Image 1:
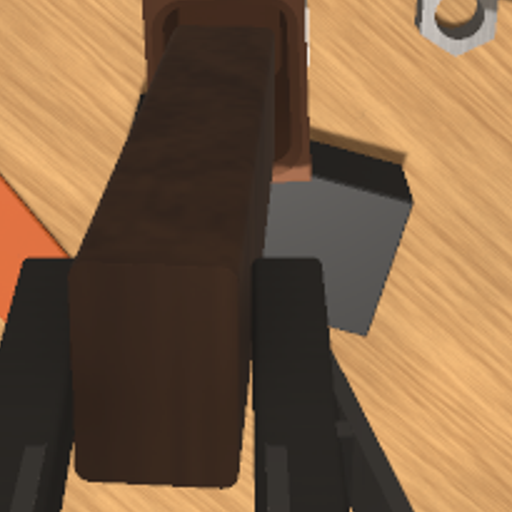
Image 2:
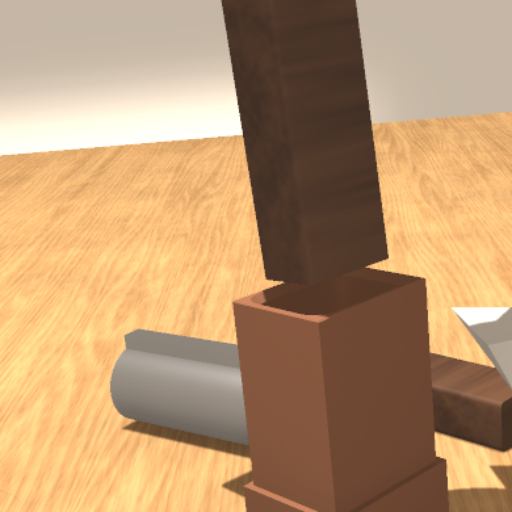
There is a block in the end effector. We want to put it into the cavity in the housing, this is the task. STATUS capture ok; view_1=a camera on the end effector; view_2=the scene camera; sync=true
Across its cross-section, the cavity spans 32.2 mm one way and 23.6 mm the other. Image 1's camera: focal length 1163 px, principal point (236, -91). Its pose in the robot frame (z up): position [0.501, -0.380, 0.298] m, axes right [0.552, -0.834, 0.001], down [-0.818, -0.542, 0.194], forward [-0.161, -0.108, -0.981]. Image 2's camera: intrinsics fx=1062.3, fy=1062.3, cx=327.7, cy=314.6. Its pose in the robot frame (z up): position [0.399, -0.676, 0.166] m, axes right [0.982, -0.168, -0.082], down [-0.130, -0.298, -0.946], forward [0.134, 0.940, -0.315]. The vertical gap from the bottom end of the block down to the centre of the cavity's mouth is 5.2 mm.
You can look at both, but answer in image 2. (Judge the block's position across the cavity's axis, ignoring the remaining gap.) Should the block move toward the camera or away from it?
toward

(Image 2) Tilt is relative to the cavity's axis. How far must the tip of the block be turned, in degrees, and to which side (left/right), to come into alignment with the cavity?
3 degrees, left

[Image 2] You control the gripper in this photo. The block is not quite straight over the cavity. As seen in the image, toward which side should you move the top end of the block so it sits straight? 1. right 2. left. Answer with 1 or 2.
1

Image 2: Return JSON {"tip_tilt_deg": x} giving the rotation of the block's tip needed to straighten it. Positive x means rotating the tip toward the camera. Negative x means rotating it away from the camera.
{"tip_tilt_deg": -3}

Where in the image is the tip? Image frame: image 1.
(223, 96)

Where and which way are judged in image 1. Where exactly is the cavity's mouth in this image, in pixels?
(227, 89)

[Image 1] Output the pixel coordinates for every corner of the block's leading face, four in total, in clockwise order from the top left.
(172, 24), (275, 27), (274, 167), (174, 163)

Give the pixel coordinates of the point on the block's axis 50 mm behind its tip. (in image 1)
(193, 220)

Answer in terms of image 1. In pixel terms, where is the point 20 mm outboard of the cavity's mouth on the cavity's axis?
(226, 129)

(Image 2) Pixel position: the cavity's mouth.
(329, 289)

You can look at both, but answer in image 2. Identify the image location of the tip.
(327, 268)

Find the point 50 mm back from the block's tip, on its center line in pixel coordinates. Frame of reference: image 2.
(298, 67)

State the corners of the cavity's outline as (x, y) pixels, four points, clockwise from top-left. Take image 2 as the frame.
(251, 299), (340, 266), (406, 279), (318, 314)

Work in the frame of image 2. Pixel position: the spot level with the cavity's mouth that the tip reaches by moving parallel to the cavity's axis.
(329, 288)

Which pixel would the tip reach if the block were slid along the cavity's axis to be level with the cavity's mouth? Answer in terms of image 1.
(224, 86)

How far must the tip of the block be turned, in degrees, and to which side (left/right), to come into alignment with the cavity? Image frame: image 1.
4 degrees, left
